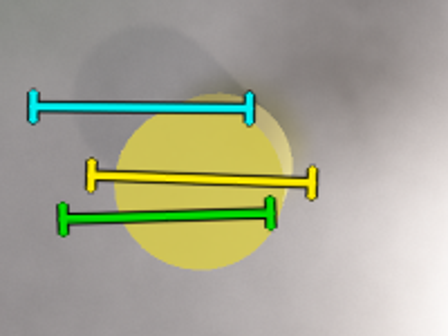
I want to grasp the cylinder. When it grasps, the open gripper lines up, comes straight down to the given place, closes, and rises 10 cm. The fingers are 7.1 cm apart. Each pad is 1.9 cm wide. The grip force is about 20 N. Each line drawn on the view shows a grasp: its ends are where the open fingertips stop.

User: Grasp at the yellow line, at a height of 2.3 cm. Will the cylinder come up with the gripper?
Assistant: Yes
